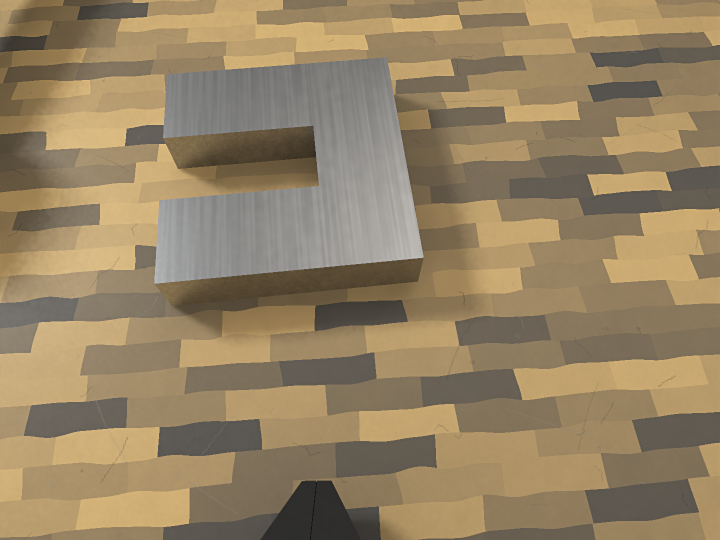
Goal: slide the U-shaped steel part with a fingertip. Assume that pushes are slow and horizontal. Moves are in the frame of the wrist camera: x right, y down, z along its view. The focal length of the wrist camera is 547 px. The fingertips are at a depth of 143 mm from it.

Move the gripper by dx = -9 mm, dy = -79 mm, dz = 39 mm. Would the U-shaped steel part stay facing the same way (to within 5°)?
Yes.

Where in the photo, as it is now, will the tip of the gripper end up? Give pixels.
(299, 212)

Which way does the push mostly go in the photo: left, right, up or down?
up
